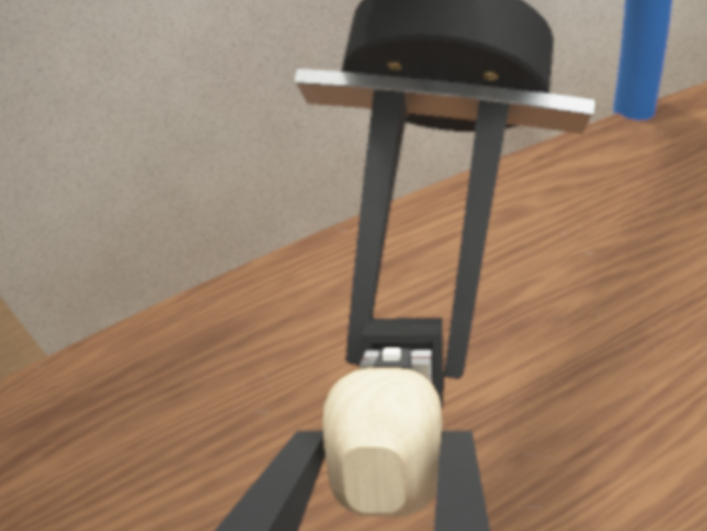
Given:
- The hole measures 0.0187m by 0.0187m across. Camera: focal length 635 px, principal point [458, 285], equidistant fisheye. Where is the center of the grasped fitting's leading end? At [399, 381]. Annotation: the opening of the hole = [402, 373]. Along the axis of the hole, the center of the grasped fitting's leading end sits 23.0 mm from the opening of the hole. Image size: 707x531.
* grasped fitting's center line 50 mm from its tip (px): [379, 459]
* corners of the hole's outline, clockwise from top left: [371, 345], [430, 344], [432, 400], [375, 400]
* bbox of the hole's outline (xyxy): [371, 344, 432, 400]
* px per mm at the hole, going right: 3.1
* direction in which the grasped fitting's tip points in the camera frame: [0.00, -0.19, 0.98]
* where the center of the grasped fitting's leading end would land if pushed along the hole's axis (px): [406, 356]
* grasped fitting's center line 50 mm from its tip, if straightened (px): [379, 459]

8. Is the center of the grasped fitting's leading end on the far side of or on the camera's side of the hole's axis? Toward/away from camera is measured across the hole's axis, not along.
camera's side

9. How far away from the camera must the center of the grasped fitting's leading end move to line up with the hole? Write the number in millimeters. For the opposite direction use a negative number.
5.6

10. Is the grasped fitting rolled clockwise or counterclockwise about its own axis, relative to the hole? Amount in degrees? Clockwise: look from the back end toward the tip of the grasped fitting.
0 degrees
